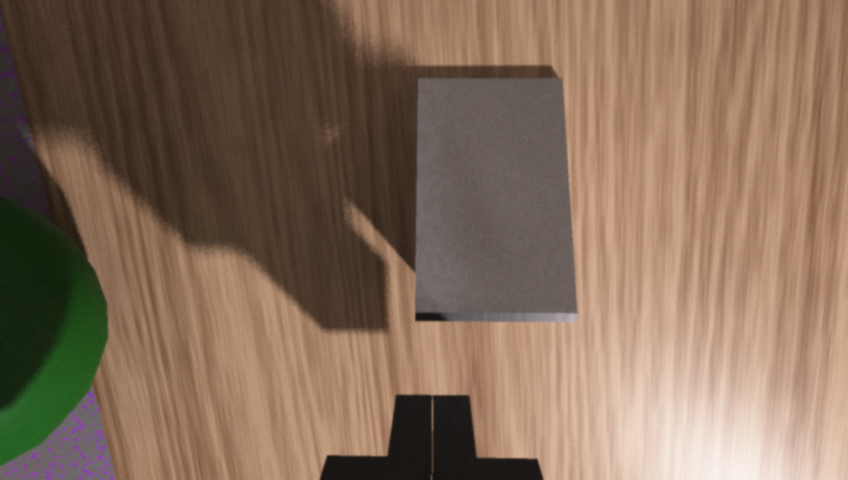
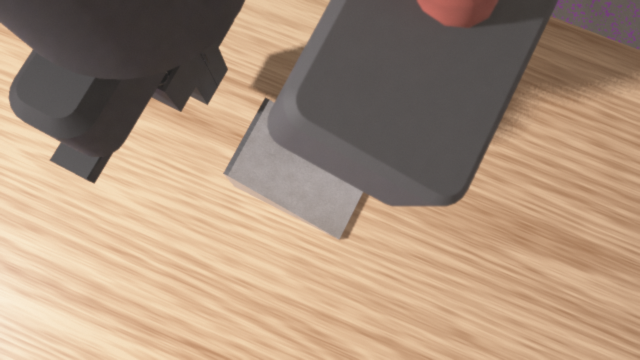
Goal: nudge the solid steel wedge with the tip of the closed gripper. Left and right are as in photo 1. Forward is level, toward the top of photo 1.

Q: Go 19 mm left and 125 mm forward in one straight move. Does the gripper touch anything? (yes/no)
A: yes
